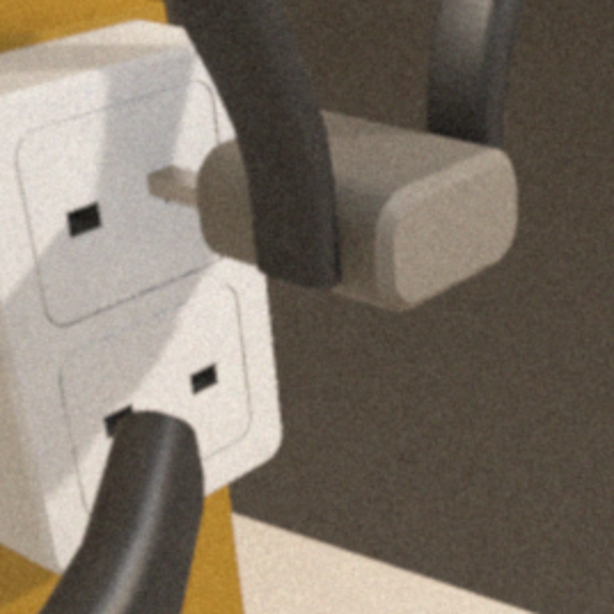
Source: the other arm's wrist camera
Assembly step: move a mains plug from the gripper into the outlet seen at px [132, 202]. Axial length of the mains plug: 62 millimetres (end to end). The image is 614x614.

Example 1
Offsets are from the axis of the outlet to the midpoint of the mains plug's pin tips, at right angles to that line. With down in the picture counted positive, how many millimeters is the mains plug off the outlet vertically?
-10.4 mm
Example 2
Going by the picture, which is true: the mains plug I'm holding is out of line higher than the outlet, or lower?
higher
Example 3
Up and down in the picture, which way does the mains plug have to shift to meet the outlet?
Down
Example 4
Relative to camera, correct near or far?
Near
